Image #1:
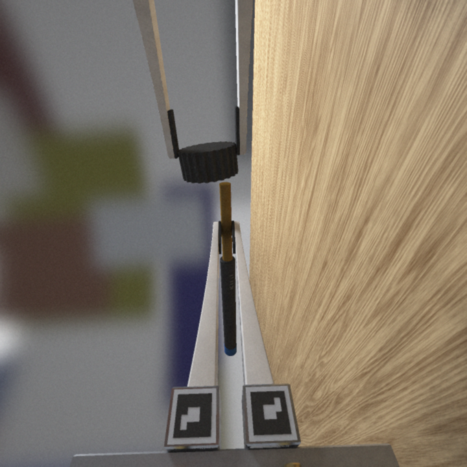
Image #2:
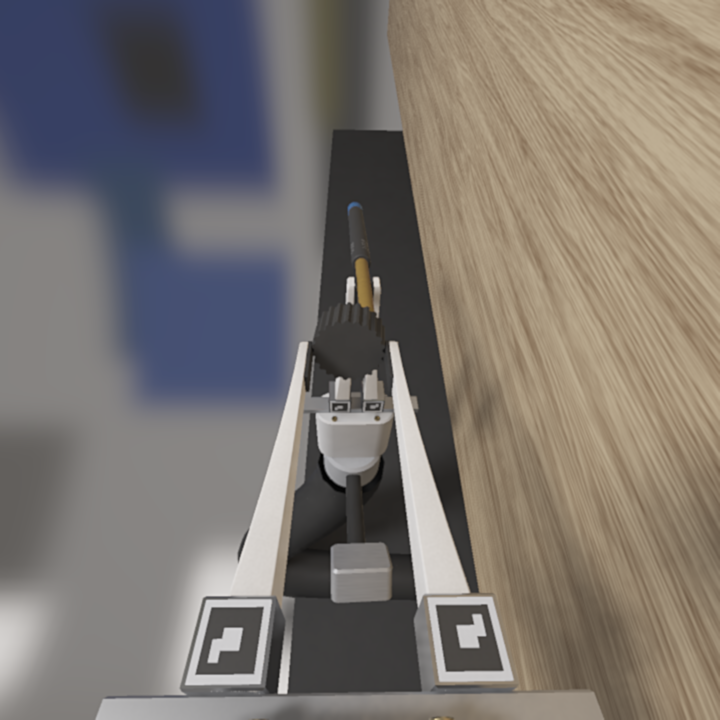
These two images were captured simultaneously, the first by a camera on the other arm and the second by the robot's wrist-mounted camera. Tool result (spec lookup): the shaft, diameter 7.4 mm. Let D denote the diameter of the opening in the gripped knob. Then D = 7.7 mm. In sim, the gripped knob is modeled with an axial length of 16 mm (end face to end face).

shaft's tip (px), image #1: [225, 183]
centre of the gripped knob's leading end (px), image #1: [210, 174]
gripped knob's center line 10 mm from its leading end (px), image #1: [208, 157]
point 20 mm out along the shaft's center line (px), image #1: [223, 150]
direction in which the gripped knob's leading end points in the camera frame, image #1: [0.11, 0.87, 0.49]
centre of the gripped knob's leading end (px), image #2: [350, 332]
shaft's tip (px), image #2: [367, 313]
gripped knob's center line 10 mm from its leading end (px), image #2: [349, 344]
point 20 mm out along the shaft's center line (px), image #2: [370, 336]
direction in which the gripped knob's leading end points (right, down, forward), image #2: [0.06, -0.63, 0.78]
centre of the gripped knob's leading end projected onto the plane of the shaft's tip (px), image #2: [350, 324]
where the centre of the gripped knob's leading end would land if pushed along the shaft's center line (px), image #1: [211, 187]
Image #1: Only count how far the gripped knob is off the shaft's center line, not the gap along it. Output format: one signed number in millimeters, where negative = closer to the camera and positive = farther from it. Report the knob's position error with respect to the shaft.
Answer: -5.9
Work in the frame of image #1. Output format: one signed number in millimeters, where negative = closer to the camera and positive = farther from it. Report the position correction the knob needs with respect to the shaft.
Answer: 5.9
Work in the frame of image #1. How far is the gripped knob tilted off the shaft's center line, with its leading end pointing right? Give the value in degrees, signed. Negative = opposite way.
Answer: 5
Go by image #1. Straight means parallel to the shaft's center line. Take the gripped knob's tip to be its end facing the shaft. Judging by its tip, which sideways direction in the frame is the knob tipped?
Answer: Right
